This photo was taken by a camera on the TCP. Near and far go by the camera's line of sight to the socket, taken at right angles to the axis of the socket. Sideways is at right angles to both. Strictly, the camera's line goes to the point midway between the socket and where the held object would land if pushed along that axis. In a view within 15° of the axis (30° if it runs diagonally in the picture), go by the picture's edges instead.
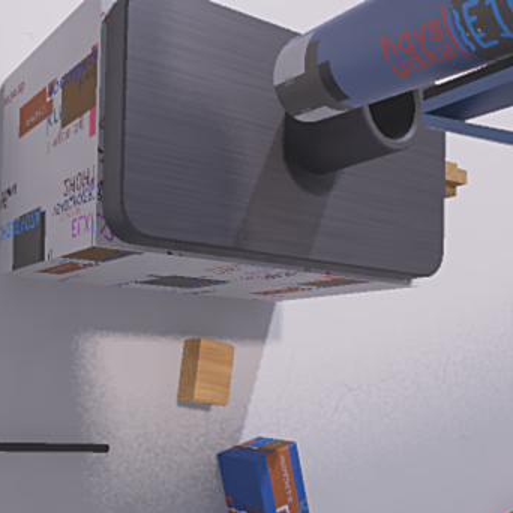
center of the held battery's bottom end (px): (308, 79)
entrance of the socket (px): (394, 100)
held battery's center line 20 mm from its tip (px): (402, 38)
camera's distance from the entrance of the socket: 16.8 cm
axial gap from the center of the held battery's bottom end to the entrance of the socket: 12 mm
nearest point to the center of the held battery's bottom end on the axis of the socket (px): (449, 79)
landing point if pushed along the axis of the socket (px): (257, 103)
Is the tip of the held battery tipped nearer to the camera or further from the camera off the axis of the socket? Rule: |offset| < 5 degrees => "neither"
further
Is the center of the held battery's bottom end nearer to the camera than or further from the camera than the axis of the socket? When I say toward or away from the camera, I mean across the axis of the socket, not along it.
nearer
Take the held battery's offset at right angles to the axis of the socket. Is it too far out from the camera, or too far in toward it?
Too far in toward the camera, 39 mm.
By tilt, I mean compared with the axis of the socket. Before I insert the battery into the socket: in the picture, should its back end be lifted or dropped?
Lifted
